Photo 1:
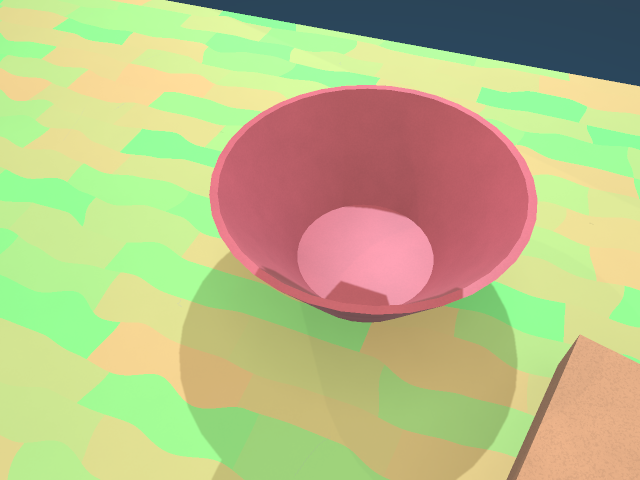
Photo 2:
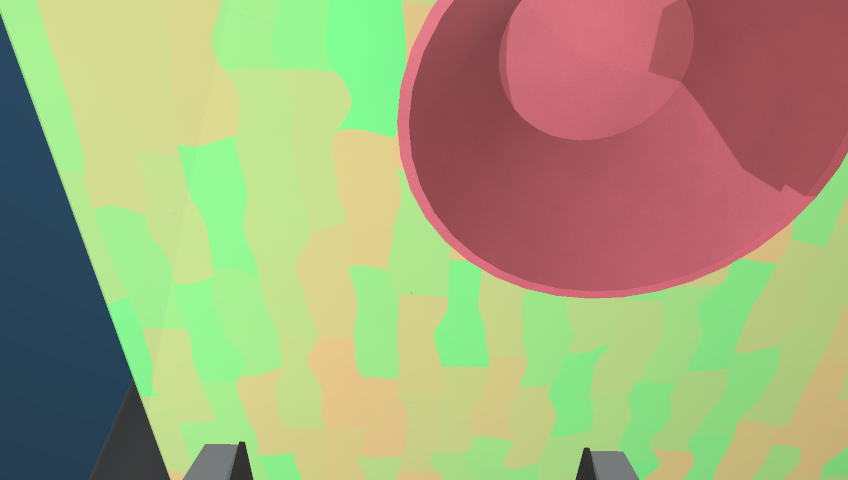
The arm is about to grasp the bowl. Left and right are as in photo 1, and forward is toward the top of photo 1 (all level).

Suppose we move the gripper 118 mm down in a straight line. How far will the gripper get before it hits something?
All the way
